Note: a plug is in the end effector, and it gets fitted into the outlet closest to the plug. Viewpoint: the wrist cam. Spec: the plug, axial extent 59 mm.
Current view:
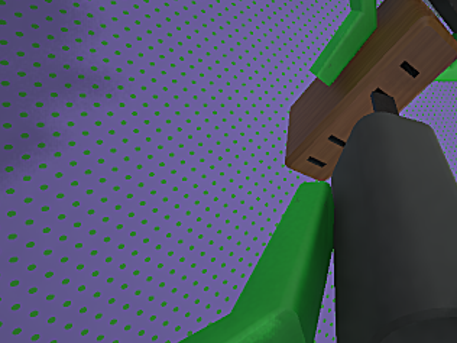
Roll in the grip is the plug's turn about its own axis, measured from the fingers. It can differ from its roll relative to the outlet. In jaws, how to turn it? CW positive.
-28°

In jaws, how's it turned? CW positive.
+28°

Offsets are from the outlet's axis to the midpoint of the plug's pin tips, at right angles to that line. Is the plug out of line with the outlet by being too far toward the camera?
Yes

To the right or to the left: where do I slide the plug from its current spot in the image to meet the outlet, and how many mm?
To the right, 10 mm

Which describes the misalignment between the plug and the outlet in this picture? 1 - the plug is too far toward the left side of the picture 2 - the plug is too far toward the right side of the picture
1

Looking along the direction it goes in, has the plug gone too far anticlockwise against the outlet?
Yes

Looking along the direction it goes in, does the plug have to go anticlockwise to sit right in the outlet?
No

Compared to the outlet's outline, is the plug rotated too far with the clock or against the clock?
against
